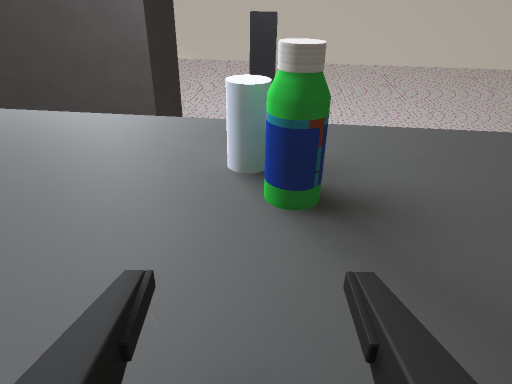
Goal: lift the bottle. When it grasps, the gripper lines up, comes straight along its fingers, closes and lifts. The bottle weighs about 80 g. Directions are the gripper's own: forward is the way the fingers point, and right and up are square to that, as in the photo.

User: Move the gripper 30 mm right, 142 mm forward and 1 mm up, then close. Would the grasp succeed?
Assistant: Yes

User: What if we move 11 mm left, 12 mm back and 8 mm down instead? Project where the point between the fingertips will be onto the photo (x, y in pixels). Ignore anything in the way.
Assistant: (213, 325)

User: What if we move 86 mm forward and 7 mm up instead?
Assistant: (251, 155)

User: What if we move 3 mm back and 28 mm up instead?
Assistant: (250, 212)

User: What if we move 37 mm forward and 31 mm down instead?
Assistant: (249, 275)
